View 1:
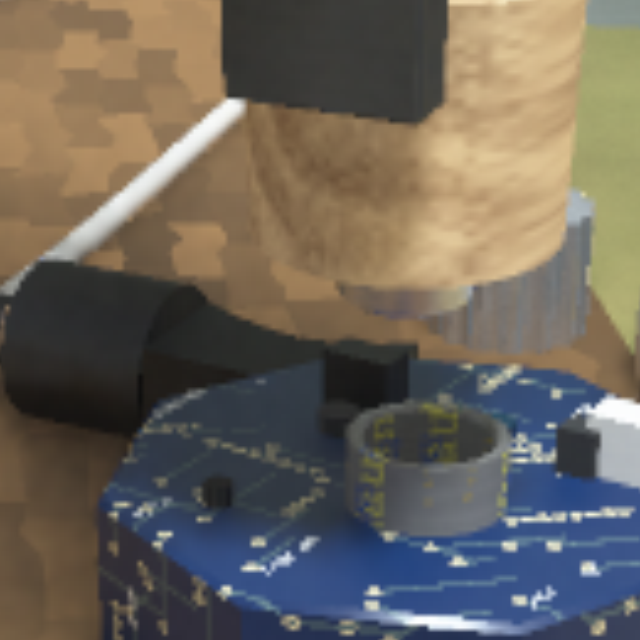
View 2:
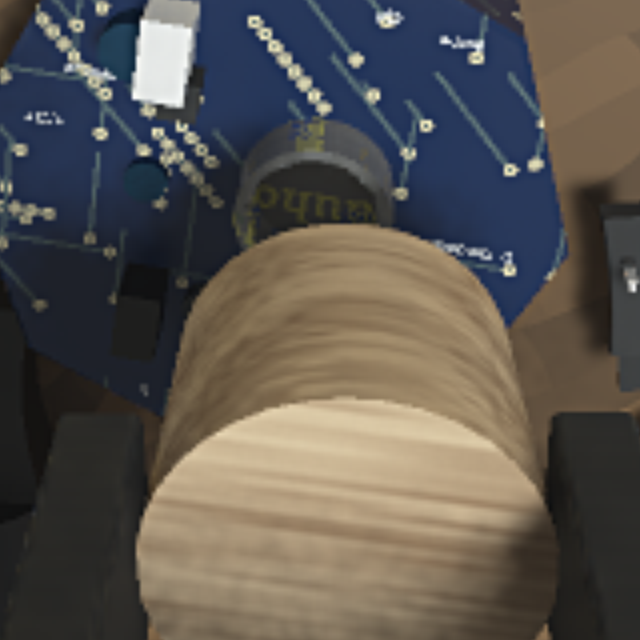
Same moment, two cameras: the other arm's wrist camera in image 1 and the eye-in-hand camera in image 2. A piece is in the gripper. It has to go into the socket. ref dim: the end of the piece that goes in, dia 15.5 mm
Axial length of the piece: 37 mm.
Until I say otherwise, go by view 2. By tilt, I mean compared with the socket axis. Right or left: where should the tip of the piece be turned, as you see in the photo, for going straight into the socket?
right

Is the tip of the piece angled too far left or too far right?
Too far left

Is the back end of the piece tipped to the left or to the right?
right

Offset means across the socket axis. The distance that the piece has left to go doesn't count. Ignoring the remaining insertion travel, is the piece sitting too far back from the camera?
Yes.

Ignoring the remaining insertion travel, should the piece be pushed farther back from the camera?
No.

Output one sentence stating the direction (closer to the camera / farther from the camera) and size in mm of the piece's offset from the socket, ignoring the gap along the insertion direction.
The piece is 1.7 mm farther from the camera.

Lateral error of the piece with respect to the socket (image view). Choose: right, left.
Right

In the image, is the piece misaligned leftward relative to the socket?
No
